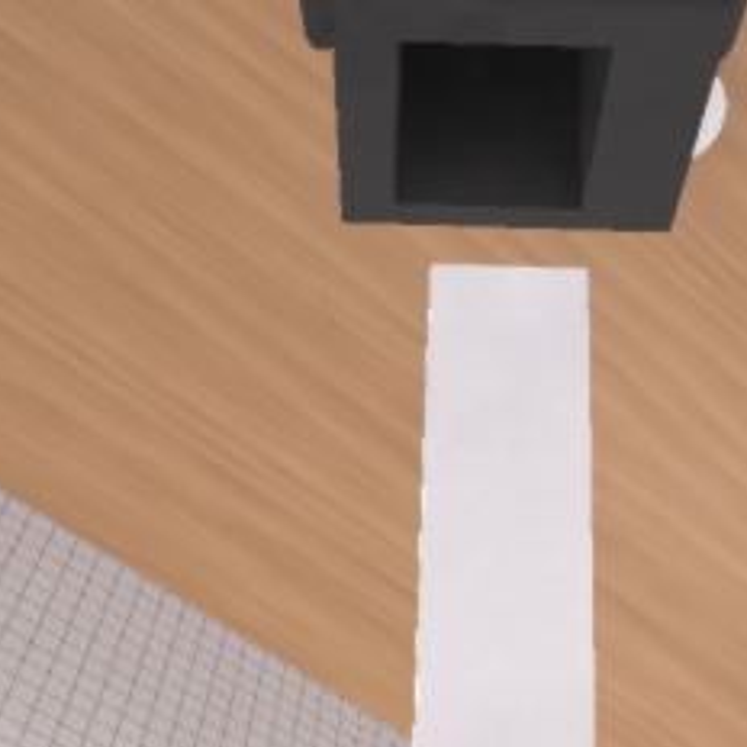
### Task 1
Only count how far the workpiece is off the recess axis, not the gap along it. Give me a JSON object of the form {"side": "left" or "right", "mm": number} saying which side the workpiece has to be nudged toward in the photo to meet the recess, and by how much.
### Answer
{"side": "left", "mm": 1}
